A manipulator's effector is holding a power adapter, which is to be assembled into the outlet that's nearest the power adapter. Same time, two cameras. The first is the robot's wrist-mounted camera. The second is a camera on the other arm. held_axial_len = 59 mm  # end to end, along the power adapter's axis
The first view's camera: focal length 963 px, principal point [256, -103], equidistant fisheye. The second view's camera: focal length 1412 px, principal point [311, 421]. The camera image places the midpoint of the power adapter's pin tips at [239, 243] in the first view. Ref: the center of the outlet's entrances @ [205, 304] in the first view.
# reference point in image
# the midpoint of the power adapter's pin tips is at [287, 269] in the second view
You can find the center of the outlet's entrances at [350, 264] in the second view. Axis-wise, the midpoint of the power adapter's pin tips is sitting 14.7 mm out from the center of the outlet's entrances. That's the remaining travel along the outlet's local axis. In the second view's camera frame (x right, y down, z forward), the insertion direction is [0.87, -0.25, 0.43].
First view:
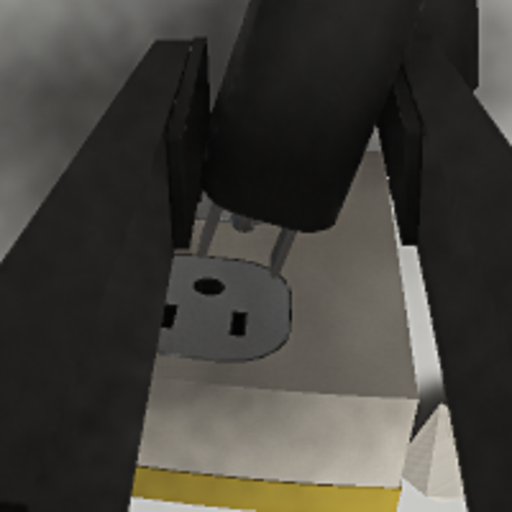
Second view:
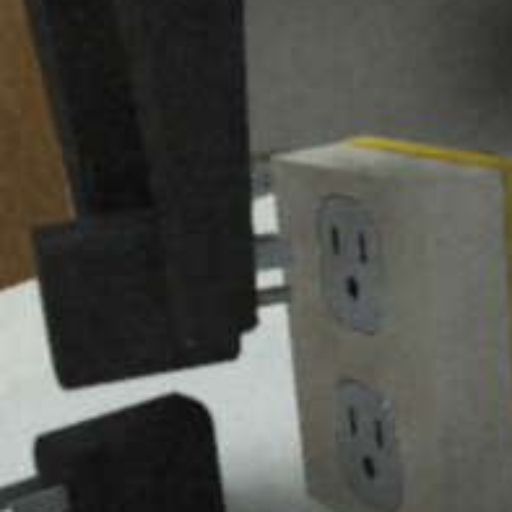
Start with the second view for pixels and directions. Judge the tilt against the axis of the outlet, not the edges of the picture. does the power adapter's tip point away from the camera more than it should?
no
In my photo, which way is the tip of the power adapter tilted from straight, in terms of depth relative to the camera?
Toward the camera
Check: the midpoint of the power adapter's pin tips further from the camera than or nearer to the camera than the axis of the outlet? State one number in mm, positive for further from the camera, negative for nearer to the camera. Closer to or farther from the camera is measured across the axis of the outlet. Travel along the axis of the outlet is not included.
5
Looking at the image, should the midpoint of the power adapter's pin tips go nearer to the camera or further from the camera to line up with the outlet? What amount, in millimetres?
5 mm nearer
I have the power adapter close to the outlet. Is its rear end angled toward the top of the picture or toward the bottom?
Top
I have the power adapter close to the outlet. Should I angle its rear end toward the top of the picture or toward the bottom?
Bottom
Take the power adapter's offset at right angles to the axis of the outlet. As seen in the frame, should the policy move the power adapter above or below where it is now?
Below
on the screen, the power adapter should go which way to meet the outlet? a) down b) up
a
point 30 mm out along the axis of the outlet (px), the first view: [216, 161]
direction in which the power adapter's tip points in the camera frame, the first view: [-0.31, 0.93, 0.19]
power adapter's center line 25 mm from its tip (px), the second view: [186, 286]
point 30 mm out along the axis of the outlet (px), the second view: [241, 290]
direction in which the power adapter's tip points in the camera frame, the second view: [0.96, -0.19, 0.23]
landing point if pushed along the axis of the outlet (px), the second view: [339, 257]
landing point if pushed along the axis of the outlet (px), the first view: [233, 310]
